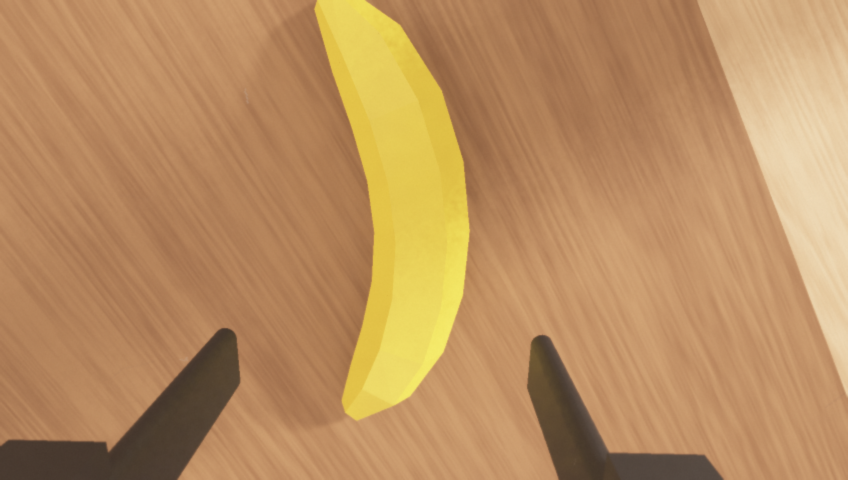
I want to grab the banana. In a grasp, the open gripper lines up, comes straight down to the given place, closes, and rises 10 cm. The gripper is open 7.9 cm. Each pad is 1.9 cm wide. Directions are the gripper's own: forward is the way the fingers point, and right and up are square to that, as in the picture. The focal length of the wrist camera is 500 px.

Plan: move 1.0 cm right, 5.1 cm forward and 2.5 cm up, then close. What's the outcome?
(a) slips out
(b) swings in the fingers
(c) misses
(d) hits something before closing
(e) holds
e

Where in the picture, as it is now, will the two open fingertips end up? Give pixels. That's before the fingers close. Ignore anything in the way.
(312, 224) and (532, 229)

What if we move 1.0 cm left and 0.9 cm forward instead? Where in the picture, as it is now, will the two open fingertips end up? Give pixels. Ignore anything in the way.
(217, 341) and (489, 347)
